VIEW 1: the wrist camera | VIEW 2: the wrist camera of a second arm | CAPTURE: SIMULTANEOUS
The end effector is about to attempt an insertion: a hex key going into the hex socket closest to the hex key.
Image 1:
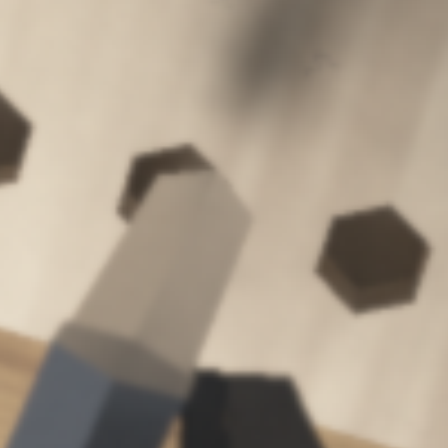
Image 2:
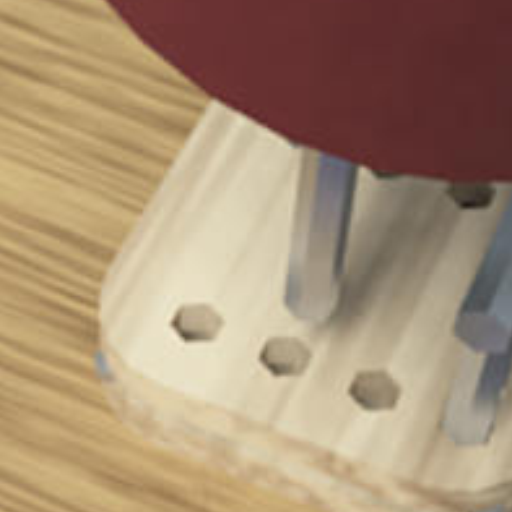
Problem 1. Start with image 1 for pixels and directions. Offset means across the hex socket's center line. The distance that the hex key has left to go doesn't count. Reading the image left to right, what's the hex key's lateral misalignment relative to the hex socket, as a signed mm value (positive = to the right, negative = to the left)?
+2.4 mm

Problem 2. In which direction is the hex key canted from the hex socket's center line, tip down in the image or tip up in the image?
down

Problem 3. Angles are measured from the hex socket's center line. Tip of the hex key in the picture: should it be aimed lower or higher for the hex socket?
higher

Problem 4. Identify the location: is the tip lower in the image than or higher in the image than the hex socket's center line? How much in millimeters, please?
higher, 1.2 mm

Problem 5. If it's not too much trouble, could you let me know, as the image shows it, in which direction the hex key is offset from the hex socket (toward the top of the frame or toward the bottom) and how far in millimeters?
Toward the top of the frame, 1.2 mm

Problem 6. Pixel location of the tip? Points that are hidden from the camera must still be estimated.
[195, 222]

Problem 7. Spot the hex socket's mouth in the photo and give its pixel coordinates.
[174, 199]

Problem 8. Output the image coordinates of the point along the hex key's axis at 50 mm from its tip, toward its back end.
[96, 421]

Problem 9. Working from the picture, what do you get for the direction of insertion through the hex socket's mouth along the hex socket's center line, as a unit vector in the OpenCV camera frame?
[0.11, -0.31, 0.94]

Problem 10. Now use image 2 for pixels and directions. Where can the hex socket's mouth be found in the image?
[285, 356]

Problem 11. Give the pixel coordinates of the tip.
[309, 306]

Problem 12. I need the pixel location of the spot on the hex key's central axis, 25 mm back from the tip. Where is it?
[327, 176]

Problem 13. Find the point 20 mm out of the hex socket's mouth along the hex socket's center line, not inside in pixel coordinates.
[298, 268]

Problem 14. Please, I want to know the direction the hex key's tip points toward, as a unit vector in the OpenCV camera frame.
[-0.05, 0.57, 0.82]

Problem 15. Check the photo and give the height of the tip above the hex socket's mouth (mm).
10.8 mm

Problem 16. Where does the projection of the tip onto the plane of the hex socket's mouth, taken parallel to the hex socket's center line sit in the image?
[302, 352]

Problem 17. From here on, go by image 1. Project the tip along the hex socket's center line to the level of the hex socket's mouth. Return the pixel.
[208, 183]
